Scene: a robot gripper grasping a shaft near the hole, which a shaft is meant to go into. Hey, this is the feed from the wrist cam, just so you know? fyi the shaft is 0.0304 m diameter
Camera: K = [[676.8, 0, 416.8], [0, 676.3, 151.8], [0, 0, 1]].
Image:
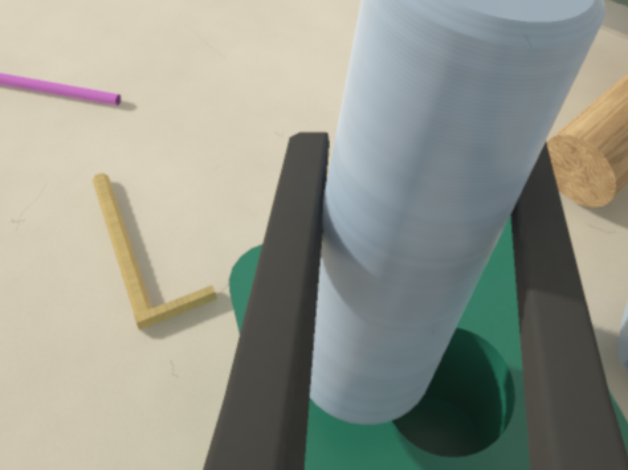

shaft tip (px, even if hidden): (363, 361)
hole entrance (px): (449, 387)
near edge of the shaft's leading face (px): (349, 417)
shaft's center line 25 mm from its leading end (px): (383, 298)
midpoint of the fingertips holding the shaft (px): (417, 137)
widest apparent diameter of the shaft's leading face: 118 px
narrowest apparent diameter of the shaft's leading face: 107 px
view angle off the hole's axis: 23°
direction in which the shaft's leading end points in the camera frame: [-0.22, 0.71, 0.67]
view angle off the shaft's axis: 30°
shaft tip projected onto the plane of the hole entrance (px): (361, 378)
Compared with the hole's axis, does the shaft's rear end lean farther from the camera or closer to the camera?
farther
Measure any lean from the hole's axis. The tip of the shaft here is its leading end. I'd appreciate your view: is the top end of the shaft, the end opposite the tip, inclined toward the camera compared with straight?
No
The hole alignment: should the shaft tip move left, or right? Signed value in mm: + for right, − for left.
20.4
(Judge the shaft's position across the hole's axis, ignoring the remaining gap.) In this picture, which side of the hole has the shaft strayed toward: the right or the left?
It has strayed toward the left.
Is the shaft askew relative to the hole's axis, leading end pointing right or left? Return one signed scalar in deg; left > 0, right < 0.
6
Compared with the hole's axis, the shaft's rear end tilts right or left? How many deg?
6° right
